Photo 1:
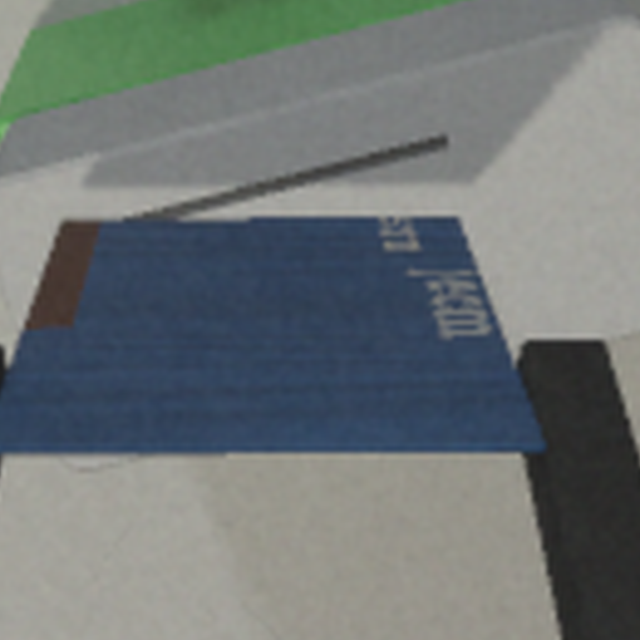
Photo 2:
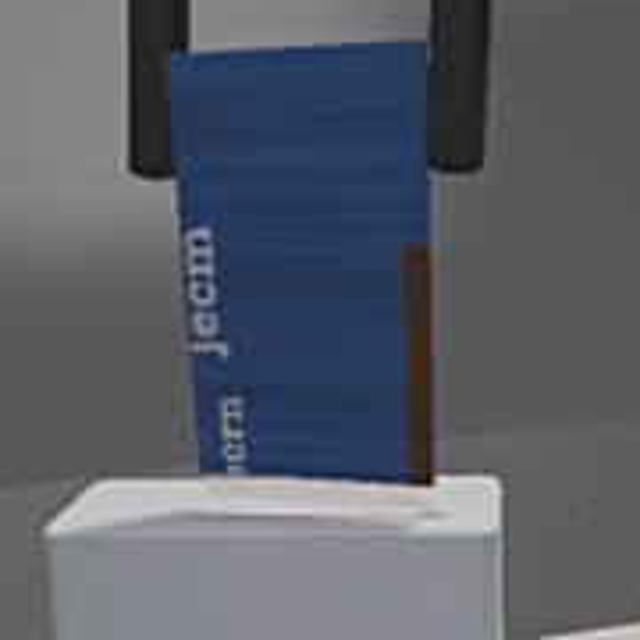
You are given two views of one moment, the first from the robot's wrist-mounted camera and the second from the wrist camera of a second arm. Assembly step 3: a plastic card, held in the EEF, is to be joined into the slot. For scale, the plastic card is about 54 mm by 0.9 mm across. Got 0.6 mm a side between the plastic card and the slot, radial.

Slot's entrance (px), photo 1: (255, 191)
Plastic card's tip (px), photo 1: (260, 220)
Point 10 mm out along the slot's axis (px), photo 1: (256, 212)
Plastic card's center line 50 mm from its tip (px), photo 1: (261, 334)
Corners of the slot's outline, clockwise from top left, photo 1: (65, 232), (444, 134), (447, 148), (69, 246)
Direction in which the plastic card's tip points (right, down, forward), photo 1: [-0.01, -0.29, 0.96]
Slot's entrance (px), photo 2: (314, 516)
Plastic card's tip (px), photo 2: (314, 479)
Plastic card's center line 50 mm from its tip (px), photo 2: (301, 239)
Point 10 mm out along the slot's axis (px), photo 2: (312, 471)
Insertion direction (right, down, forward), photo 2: [0.05, 0.94, 0.34]
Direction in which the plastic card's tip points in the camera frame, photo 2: [0.06, 0.92, 0.38]
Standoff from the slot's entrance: 8 mm
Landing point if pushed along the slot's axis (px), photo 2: (315, 514)
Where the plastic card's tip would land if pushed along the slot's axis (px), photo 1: (259, 204)

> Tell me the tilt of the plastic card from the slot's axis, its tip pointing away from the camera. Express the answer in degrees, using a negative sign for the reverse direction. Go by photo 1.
3

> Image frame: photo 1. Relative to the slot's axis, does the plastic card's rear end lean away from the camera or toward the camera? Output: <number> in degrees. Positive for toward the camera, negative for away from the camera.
3

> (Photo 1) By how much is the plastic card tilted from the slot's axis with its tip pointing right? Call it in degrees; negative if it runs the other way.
1

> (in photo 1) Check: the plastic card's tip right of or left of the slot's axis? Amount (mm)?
0 mm

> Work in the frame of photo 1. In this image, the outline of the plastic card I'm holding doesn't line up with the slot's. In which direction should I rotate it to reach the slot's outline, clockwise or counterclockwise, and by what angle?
Counterclockwise, 15°.

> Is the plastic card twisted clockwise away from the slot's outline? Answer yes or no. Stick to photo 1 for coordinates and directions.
Yes

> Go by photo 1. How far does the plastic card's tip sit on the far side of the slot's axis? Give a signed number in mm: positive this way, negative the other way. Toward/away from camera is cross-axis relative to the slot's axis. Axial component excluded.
2

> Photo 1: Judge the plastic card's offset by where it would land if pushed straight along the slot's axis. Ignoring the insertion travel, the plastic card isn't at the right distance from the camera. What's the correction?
Bring it closer to the camera.
